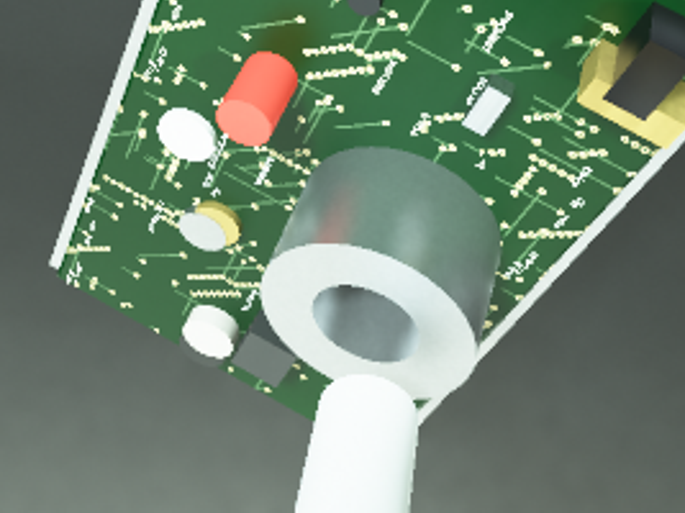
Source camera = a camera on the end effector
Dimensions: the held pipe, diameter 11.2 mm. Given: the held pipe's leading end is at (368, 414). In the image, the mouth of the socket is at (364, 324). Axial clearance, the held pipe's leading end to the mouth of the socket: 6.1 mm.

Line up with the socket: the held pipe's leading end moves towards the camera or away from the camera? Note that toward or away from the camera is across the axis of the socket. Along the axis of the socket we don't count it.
towards
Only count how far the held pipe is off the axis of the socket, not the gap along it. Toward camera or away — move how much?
6 mm toward the camera.
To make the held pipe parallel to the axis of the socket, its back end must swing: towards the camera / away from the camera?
away
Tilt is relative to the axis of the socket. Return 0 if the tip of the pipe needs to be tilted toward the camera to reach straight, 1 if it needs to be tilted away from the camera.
0
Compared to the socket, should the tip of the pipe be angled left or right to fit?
Right.
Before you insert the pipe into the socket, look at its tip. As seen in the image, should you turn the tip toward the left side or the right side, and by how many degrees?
The right side, 6 degrees
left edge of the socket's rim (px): (312, 303)
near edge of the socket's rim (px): (375, 291)
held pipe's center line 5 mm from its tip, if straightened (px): (354, 457)
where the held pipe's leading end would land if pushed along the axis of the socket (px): (383, 366)
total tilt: 15°
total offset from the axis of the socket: 7 mm
